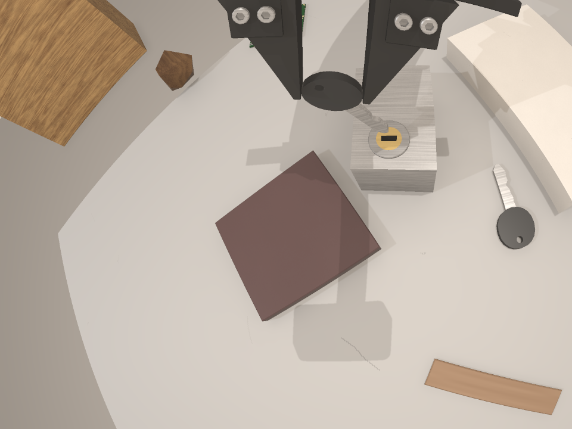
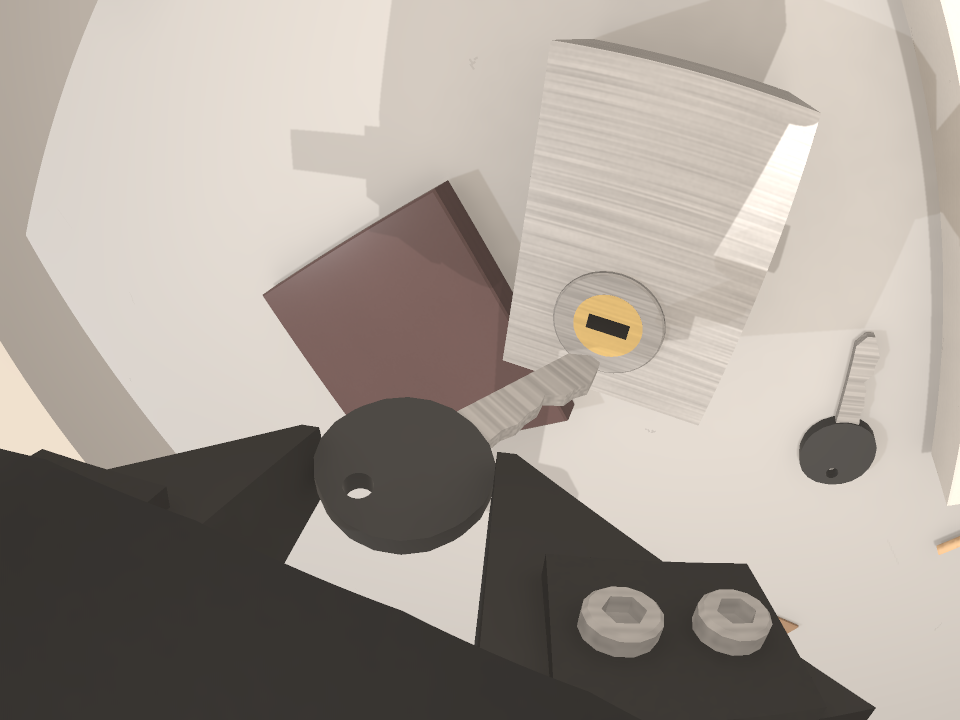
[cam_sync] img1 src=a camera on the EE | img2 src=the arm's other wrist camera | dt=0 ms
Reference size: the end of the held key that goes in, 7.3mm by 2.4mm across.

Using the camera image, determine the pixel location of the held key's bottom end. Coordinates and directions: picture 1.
(386, 130)
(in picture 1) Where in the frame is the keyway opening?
(388, 138)
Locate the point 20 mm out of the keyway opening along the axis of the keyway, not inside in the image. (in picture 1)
(384, 118)
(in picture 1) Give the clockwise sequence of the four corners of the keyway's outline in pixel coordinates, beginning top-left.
(381, 135), (396, 135), (396, 141), (380, 141)
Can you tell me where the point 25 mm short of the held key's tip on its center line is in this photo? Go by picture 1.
(354, 107)
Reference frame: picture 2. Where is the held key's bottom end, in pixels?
(593, 364)
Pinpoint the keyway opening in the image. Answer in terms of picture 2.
(607, 326)
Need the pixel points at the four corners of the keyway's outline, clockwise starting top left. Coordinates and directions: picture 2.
(589, 313), (630, 326), (625, 340), (585, 327)
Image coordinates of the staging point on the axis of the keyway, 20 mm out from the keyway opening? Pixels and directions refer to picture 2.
(583, 389)
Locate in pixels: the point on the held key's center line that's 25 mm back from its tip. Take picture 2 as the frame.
(482, 426)
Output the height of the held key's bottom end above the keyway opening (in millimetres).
10.9
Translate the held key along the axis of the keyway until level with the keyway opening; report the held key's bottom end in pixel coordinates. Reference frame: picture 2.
(605, 332)
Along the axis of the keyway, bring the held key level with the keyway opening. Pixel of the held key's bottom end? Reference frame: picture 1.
(388, 140)
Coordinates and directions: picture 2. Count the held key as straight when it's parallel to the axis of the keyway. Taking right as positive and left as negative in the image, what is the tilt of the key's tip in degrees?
27°
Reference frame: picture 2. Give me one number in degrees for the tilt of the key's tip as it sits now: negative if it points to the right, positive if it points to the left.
-27°
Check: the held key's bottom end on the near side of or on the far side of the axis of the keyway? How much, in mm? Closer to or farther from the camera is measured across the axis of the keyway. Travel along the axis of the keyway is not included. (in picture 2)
1.3 mm to the far side
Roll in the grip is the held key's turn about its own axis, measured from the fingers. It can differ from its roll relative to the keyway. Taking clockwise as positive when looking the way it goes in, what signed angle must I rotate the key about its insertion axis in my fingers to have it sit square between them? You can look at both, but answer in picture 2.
-3°
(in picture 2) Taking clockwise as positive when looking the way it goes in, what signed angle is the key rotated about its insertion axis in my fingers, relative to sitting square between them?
3°
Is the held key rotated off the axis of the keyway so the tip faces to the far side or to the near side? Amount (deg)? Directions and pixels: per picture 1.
5 degrees to the near side
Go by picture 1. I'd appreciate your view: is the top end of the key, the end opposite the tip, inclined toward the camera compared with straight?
No
